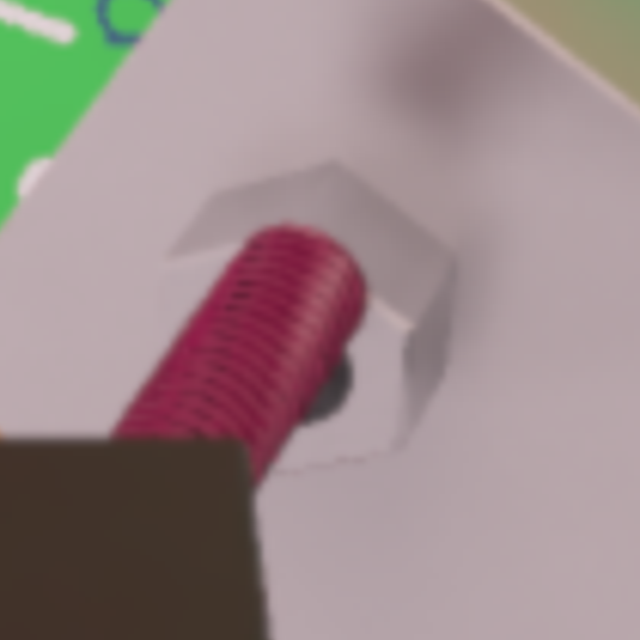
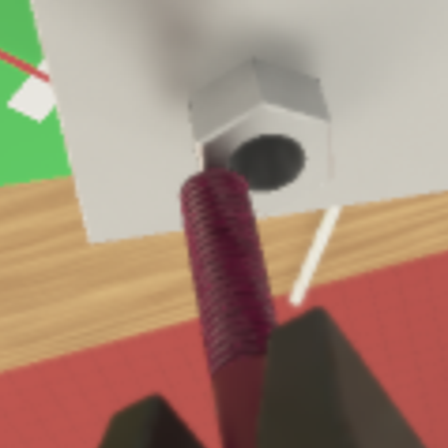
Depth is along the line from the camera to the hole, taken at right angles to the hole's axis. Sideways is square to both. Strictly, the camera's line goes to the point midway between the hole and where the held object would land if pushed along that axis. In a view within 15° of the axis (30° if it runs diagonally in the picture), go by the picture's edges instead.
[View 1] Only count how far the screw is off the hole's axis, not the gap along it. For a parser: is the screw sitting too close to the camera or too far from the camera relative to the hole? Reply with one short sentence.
It is too close to the camera.

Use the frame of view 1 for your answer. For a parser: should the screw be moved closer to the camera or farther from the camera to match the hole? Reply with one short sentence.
It should be moved farther from the camera.
